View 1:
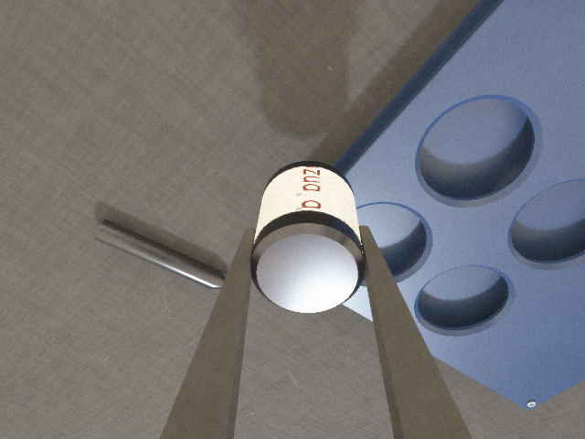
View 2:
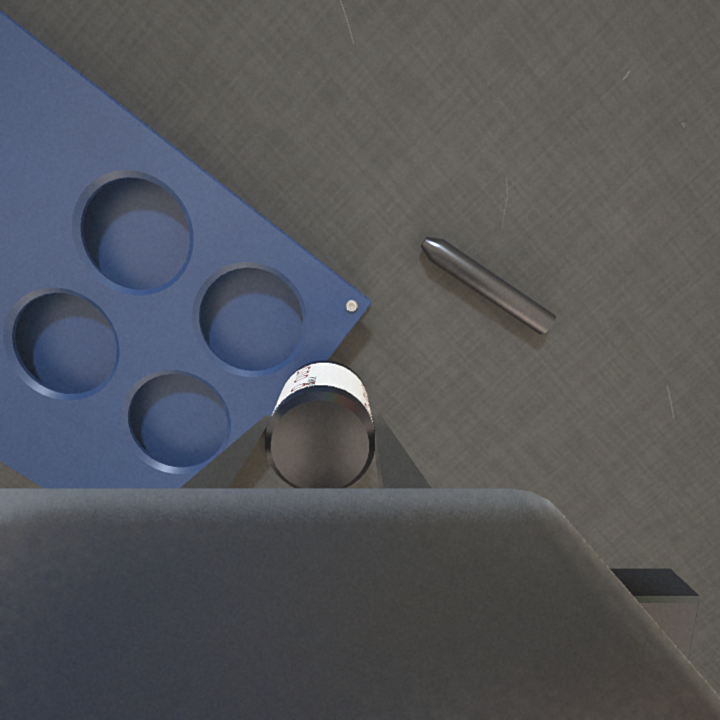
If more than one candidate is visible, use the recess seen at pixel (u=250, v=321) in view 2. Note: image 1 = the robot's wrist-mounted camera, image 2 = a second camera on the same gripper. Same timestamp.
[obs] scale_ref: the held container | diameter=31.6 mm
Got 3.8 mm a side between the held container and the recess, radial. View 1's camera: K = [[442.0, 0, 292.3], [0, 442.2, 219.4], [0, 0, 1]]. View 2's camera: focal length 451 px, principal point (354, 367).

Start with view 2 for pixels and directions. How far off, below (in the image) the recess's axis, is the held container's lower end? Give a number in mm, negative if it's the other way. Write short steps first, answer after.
Leading end at (324, 400), recess at (250, 321)
Gap along the axis ≈ 8.9 mm
Pushed straight in, it lands at (326, 393)
Its miss has a component of 73.0 px toward the bottom of the picture
Scale that way ≈ 2.57 px/mm
Offset = 73.0 / 2.57 = 28.4 mm
Answer: 28.4
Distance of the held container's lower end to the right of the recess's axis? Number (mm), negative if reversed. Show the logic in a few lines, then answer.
Leading end at (324, 400), recess at (250, 321)
Gap along the axis ≈ 8.9 mm
Pushed straight in, it lands at (326, 393)
Its miss has a component of 73.6 px to the right
Scale that way ≈ 2.63 px/mm
Offset = 73.6 / 2.63 = 28.0 mm
Answer: 28.0
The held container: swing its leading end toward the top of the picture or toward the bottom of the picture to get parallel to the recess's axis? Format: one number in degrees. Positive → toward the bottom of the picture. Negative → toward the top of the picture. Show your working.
Leading end at (324, 400)
30 mm back along its center line: (321, 431)
If it were straight, that would be at (319, 429)
The difference has a component of 2.3 px toward the bottom of the picture
At about 3.1 px/mm, that's 2.3 / 3.1 = 0.7 mm
Its rear end leans asin(0.7 / 30) = 1° that way, so its leading end points toward the top of the picture
Answer: 1
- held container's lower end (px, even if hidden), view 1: (308, 199)
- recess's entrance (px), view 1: (378, 247)
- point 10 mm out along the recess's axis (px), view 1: (381, 263)
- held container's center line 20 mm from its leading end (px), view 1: (307, 231)
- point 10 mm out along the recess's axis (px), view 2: (243, 324)
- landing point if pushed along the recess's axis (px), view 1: (308, 186)
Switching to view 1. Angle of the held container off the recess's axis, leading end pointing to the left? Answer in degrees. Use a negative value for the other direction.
-1
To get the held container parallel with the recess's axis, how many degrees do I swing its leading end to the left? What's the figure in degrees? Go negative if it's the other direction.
1
